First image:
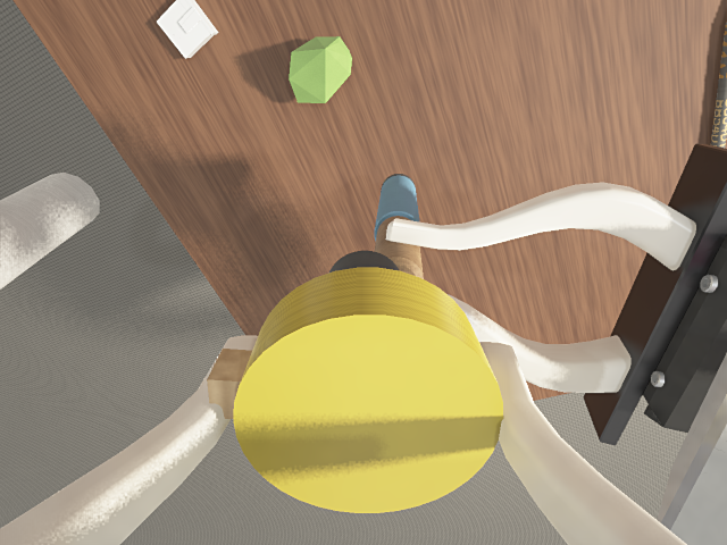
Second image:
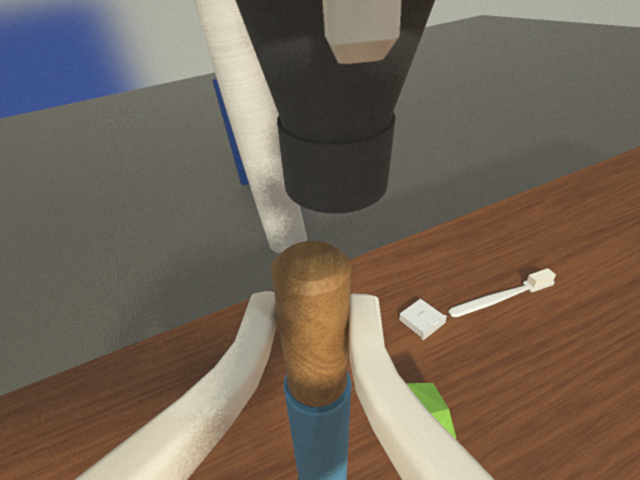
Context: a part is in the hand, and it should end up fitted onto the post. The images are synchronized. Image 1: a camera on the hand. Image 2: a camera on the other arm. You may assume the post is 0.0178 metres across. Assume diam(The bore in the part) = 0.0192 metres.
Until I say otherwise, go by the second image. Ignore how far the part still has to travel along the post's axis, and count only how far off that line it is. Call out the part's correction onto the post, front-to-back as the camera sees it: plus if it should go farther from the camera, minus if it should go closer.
-9.7 mm
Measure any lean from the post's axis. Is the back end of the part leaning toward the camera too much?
Yes
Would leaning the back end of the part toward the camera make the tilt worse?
Yes
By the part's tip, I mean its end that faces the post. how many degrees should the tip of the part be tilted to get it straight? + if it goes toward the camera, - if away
+5°
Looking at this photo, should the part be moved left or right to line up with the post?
It should be moved left.
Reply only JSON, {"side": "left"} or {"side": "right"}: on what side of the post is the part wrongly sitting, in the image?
{"side": "right"}
